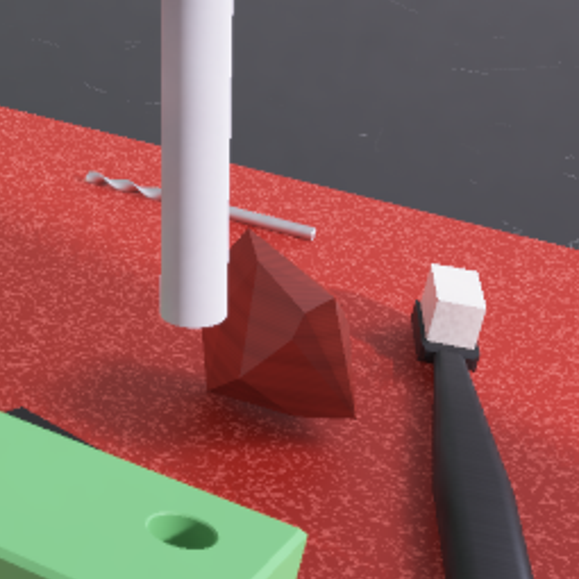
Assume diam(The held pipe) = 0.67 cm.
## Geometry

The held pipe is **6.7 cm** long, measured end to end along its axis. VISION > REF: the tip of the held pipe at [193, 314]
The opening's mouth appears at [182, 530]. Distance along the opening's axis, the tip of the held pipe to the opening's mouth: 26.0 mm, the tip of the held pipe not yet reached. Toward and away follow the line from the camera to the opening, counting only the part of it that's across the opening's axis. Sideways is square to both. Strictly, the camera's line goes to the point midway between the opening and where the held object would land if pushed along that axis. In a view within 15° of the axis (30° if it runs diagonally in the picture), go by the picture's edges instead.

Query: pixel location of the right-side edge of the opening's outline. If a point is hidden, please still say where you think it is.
[216, 538]
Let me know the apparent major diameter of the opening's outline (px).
70
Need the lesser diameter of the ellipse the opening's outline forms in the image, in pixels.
32
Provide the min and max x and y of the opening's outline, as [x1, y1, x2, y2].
[148, 512, 216, 548]
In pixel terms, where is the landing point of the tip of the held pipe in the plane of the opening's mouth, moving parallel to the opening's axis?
[147, 524]
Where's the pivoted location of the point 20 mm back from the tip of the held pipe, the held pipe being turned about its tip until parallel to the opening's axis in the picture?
[232, 135]
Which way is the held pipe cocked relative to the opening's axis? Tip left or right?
right
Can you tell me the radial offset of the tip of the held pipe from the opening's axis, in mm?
4
